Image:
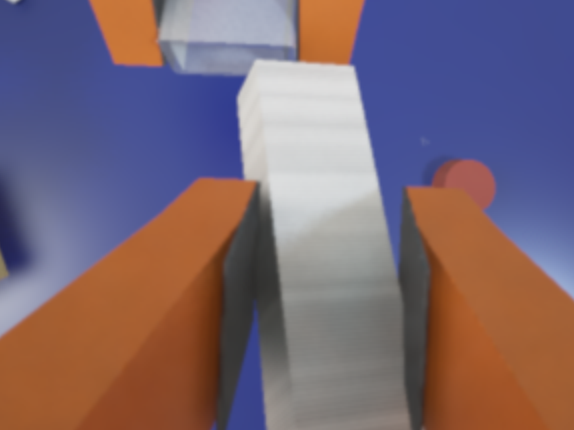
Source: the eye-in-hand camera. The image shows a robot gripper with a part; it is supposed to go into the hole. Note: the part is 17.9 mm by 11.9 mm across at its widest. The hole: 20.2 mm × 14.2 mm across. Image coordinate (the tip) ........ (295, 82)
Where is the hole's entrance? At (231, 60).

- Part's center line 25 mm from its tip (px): (315, 216)
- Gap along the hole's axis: 5.5 mm
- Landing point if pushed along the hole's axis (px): (297, 53)
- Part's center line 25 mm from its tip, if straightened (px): (284, 228)
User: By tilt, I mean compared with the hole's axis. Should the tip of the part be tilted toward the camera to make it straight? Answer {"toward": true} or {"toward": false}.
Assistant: {"toward": true}
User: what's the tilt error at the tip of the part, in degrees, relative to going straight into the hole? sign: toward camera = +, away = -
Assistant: -15°
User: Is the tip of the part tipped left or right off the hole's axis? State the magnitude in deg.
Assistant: 10° left
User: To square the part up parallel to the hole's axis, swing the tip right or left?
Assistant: Right
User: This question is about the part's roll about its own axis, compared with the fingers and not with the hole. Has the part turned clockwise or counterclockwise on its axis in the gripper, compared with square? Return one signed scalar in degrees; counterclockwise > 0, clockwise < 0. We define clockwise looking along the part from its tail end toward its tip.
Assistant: -19
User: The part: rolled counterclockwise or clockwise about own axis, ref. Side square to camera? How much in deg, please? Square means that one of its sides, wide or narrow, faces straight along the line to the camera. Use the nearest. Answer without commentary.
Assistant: 23° clockwise
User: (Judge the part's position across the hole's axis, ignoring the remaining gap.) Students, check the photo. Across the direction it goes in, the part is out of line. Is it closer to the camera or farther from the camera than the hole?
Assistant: Closer
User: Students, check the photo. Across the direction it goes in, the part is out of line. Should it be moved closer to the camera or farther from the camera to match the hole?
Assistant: Farther
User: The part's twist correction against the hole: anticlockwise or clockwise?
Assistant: The twist correction is anticlockwise.
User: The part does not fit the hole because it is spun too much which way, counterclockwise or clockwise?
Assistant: clockwise
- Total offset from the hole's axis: 13.7 mm
